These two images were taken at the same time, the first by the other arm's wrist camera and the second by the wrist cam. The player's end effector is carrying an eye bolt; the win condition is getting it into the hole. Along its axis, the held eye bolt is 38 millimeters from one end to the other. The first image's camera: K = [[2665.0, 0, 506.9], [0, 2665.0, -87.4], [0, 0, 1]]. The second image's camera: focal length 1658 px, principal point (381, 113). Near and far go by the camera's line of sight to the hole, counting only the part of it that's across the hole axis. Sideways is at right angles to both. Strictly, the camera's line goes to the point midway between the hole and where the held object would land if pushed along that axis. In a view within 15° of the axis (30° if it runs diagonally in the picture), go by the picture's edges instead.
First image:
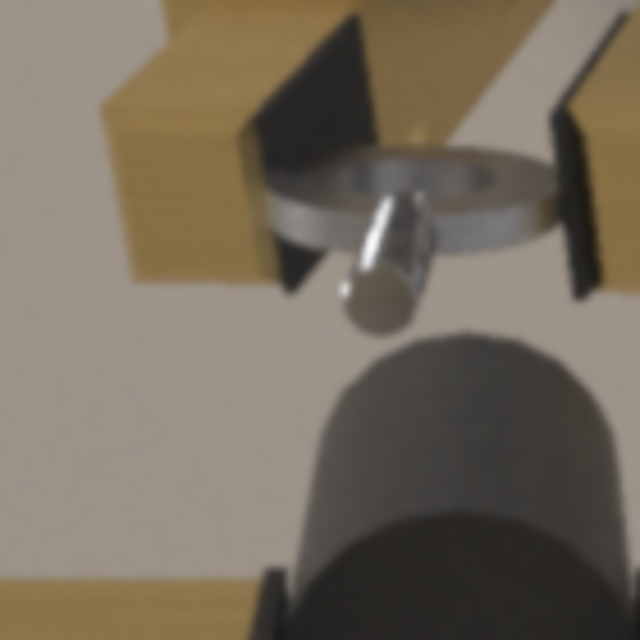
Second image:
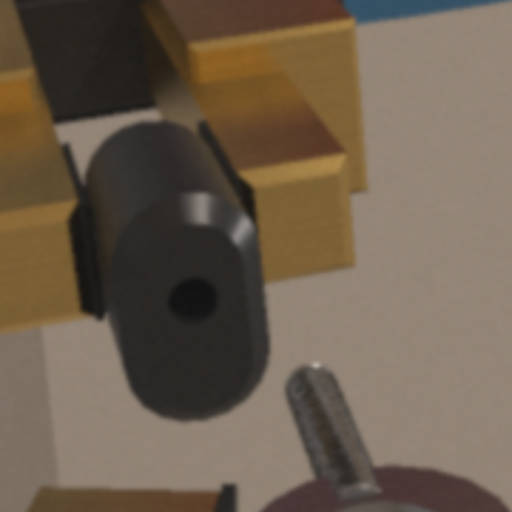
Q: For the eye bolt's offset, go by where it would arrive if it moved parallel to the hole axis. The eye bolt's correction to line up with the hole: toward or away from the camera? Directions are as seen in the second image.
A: Away

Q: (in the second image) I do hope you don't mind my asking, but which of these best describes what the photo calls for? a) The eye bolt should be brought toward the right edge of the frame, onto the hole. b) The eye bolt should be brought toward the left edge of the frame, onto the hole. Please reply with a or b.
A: b

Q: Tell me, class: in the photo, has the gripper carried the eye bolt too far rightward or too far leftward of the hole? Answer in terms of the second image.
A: It has carried it too far rightward.

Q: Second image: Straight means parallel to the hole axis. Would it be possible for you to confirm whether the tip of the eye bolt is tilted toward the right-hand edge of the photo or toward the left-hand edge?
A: It is tilted toward the right-hand edge.

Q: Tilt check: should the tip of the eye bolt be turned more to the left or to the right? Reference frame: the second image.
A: left
